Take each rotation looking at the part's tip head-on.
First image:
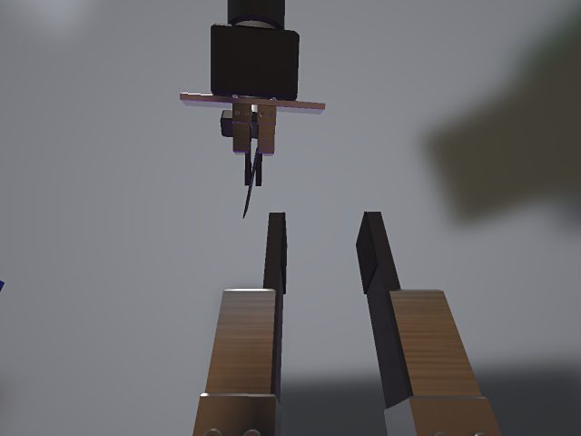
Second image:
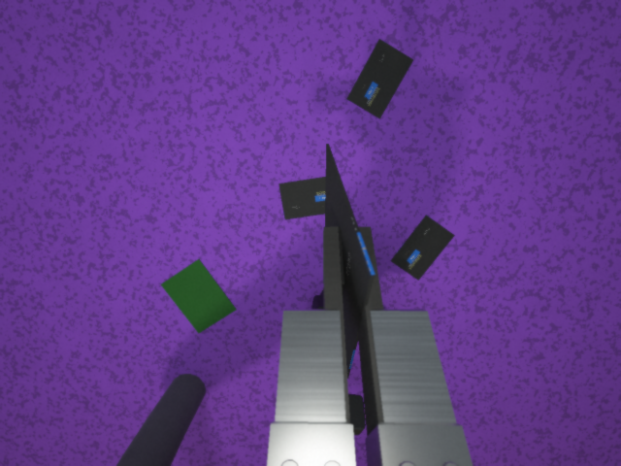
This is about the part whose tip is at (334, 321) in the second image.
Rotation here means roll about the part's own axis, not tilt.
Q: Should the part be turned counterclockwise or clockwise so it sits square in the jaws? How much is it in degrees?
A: counterclockwise, 10 degrees
